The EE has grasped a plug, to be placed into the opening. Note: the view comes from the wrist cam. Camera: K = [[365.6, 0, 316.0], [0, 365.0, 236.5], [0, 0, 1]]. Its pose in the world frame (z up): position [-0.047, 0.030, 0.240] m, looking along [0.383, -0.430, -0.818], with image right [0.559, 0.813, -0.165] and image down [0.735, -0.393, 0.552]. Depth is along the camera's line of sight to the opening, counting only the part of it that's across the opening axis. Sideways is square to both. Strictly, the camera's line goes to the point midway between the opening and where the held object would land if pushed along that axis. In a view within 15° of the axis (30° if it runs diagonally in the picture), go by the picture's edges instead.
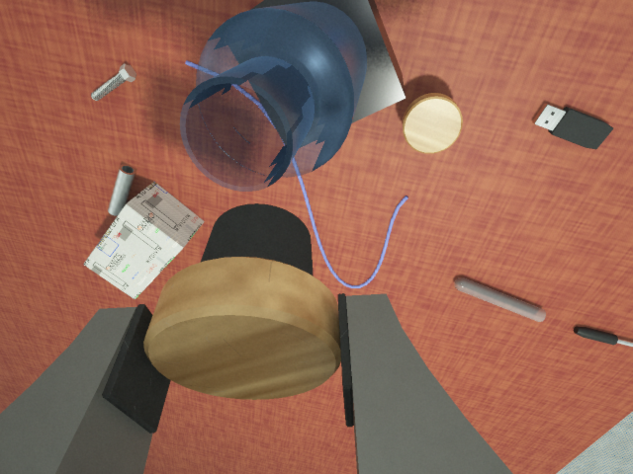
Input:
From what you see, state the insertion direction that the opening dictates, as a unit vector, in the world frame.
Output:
[0.00, 0.00, -1.00]
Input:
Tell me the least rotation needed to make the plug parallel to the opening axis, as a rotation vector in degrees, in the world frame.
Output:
[1, -15, 0]
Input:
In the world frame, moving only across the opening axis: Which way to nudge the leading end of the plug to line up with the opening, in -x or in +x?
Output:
-x
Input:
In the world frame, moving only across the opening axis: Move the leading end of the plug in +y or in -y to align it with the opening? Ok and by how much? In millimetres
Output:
+y, 3 mm
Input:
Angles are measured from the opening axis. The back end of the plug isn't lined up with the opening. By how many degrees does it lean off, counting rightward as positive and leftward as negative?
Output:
+15°
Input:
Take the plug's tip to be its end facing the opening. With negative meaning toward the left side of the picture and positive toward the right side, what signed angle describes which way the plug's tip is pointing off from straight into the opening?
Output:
-15°
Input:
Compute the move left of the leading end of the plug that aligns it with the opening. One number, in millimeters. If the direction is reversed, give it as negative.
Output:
18
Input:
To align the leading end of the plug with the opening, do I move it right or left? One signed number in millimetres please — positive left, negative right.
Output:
18
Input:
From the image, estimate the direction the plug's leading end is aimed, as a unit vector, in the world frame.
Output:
[-0.26, -0.02, -0.97]
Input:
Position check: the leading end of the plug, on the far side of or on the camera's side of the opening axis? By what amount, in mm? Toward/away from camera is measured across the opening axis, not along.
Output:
far side, 9 mm
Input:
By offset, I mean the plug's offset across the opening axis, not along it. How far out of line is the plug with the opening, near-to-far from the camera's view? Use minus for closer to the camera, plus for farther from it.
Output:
+9 mm
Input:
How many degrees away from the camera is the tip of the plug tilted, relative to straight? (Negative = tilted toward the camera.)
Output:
-4°
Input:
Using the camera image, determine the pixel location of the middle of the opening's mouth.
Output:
(235,139)
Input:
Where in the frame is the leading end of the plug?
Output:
(261,241)
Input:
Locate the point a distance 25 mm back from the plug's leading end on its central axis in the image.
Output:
(247,346)
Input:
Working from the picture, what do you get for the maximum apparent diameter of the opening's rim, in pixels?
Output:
111 px
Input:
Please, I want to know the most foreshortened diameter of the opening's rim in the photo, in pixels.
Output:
92 px
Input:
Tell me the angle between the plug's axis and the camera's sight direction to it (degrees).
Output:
47°
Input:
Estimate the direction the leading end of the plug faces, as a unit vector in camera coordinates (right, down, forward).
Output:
[0.00, -0.71, 0.70]
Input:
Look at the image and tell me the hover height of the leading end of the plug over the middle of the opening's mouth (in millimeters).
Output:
14 mm
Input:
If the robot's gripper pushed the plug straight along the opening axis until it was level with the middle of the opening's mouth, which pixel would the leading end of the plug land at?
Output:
(277,209)
